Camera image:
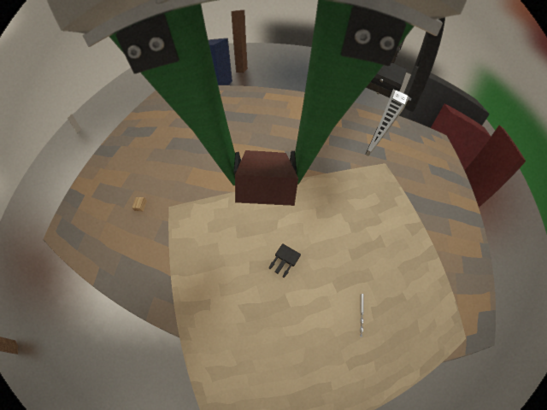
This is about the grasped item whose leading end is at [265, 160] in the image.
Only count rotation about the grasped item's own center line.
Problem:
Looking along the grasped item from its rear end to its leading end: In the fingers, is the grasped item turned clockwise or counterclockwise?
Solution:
Clockwise

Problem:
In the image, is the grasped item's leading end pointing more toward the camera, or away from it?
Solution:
Away

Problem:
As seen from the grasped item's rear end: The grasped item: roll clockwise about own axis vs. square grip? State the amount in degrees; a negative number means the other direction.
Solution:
5
